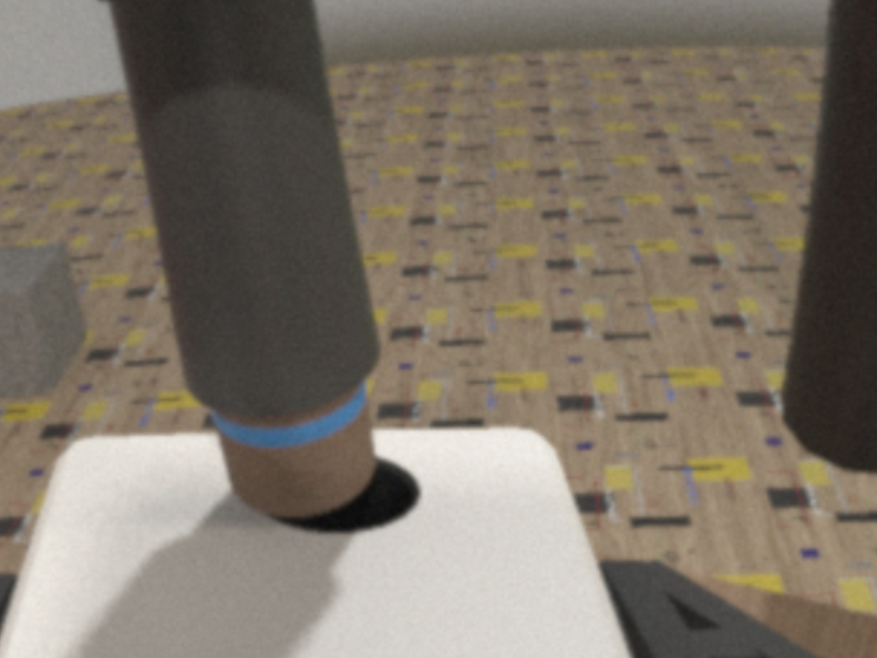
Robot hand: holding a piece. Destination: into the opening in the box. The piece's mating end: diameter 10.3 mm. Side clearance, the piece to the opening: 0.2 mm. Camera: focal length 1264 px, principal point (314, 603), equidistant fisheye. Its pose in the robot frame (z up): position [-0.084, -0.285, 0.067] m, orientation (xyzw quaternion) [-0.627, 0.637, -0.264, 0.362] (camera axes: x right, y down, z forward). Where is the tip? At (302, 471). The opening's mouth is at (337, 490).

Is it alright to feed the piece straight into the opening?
No. Tilt the piece's rear end 8° to the right and 9° away from the viewer, pivoting on its tip. Move the piece 2 mm to the right. Then guide it straight in.

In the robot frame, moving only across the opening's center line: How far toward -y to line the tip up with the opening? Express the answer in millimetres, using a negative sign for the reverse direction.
2

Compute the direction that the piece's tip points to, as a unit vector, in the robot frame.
[0.11, -0.01, -0.99]

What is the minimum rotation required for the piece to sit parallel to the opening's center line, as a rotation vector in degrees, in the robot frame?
[7, 9, 1]

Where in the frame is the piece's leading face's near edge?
(304, 515)

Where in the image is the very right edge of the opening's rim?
(413, 489)

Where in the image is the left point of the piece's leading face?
(233, 479)

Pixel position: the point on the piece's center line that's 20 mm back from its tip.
(253, 212)

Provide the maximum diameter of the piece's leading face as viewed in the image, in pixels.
141

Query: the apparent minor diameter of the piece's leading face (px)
85

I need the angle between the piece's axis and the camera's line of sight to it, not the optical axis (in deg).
53

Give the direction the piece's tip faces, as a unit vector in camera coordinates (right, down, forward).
[0.14, 0.71, 0.68]

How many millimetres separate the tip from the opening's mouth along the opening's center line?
2 mm

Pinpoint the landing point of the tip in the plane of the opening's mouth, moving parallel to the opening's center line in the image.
(303, 492)

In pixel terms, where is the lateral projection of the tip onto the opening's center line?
(337, 469)

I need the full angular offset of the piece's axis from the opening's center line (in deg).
12
